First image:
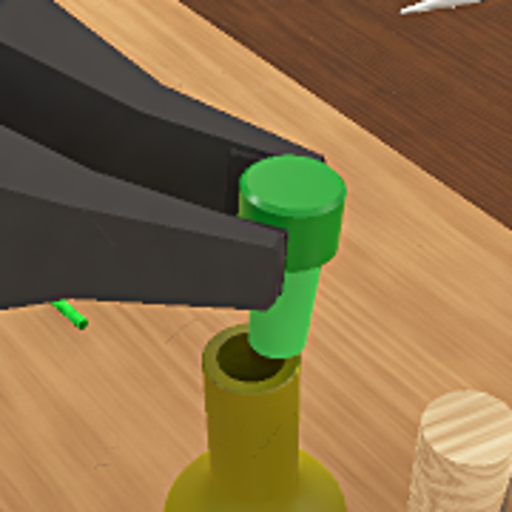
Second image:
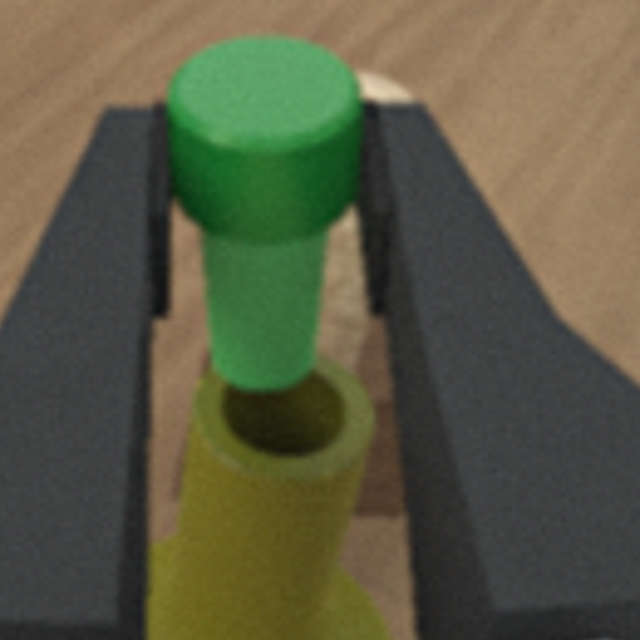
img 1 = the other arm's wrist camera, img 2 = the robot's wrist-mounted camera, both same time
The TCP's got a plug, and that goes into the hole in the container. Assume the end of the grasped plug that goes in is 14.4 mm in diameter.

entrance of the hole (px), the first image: [251, 356]
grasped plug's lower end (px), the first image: [277, 339]
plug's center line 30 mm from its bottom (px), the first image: [289, 221]
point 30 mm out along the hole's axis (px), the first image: [248, 250]
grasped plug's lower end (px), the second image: [263, 352]
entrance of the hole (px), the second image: [284, 408]
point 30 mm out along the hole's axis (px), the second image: [318, 224]
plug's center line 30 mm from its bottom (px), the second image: [264, 152]
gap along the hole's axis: 4 mm
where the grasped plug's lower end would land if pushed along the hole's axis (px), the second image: [259, 376]
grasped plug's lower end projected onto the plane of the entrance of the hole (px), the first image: [277, 353]

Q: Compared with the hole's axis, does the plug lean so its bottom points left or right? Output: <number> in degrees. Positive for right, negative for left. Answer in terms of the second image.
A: 6

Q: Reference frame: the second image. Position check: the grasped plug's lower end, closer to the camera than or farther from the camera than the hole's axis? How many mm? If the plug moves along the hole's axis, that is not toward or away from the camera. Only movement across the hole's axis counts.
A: farther, 5 mm

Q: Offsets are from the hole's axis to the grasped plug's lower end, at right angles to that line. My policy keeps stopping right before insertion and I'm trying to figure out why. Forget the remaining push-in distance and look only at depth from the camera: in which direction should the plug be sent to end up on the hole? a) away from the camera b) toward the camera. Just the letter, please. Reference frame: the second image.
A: b

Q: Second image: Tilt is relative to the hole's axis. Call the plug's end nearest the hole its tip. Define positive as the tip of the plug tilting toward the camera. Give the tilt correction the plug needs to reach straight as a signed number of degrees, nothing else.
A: -2

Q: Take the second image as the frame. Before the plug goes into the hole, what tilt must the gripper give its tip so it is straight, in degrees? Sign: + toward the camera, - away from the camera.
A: -2°
